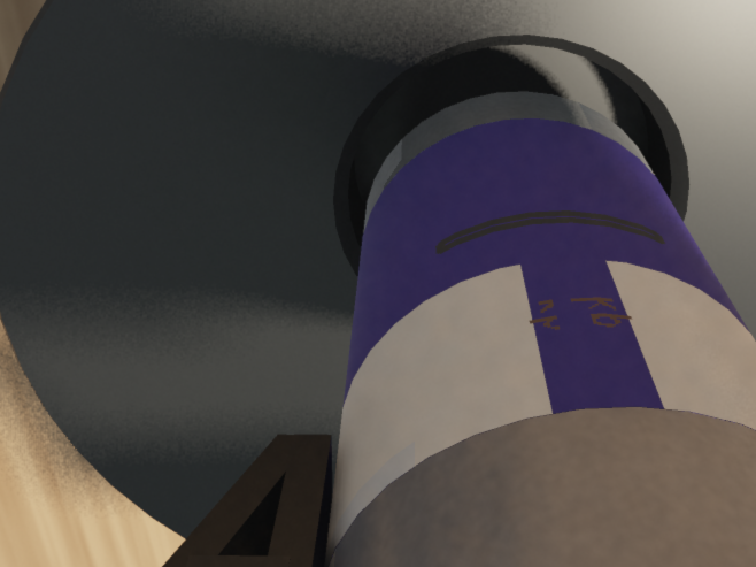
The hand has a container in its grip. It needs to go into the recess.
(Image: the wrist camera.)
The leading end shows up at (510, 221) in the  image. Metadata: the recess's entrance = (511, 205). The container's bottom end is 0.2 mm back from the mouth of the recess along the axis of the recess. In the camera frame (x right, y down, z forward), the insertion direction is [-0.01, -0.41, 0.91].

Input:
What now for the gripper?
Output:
Move the container 2 mm toward the viewer. Then push it straight in.
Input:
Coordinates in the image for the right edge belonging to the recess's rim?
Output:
(674, 171)
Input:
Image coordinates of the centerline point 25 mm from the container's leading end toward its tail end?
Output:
(533, 329)
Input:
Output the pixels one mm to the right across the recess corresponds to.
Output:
6.9
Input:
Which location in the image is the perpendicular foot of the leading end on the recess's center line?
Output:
(511, 206)
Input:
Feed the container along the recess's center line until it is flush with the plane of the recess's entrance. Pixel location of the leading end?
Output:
(509, 220)
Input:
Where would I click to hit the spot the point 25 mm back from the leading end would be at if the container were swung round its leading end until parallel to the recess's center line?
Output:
(533, 329)
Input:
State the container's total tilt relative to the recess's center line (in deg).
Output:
0
